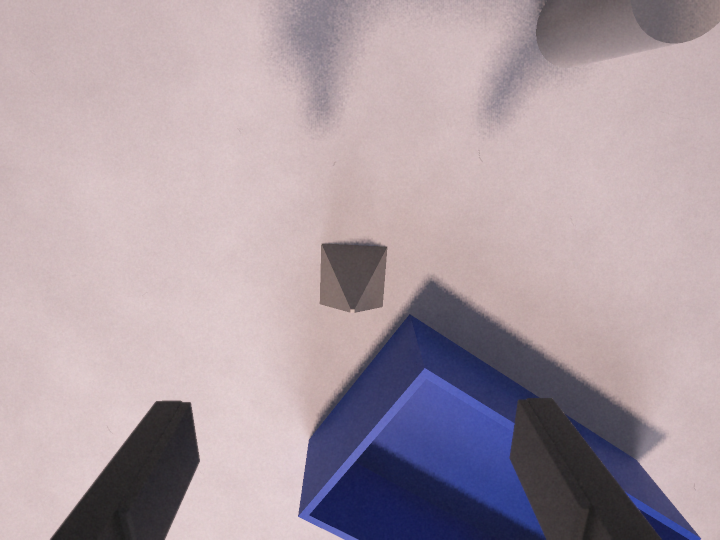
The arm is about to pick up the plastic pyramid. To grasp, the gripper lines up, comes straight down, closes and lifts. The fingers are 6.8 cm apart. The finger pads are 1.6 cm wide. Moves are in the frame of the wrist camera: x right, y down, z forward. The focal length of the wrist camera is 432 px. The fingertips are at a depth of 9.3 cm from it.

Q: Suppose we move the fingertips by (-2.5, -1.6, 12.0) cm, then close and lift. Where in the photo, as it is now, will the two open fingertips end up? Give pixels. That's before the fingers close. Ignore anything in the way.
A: (237, 306) and (376, 306)

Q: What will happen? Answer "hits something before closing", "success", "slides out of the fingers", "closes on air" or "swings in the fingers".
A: success
